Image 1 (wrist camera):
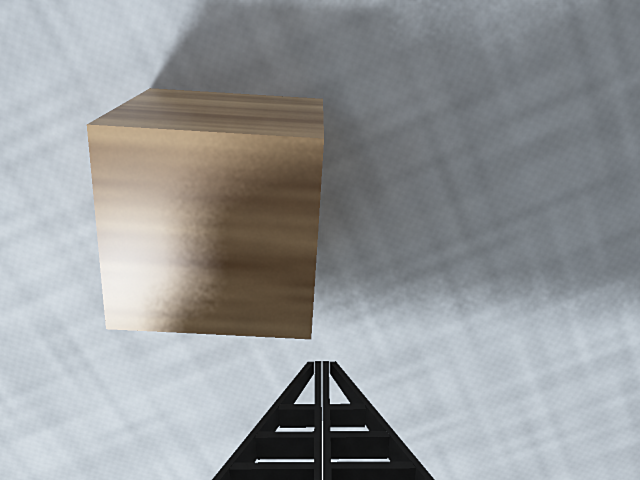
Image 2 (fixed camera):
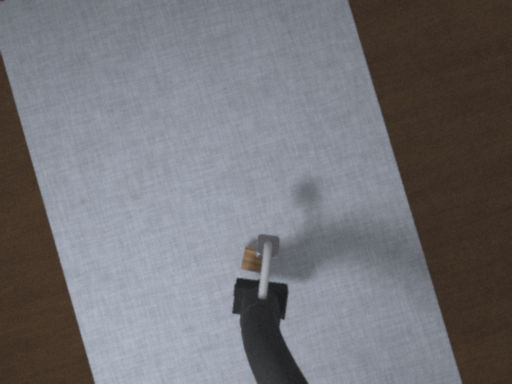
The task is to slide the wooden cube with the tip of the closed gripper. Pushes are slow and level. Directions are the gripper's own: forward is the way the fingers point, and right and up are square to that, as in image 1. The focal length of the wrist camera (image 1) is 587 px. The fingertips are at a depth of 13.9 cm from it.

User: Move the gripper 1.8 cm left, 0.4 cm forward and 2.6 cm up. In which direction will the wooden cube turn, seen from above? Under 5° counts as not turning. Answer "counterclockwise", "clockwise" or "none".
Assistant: none
